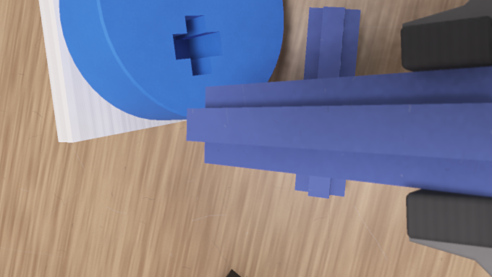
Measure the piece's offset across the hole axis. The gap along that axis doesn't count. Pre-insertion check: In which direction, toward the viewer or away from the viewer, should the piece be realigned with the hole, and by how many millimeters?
Away from the viewer, 24.4 mm
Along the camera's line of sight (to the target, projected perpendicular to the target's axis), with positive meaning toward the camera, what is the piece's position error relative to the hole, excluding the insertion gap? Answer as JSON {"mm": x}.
{"mm": 24.4}
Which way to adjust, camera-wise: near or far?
Far.
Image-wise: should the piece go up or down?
Up
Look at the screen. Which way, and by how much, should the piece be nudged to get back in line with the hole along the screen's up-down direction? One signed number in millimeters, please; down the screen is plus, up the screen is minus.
-28.6 mm
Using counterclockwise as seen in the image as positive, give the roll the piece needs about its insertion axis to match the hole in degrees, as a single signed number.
9
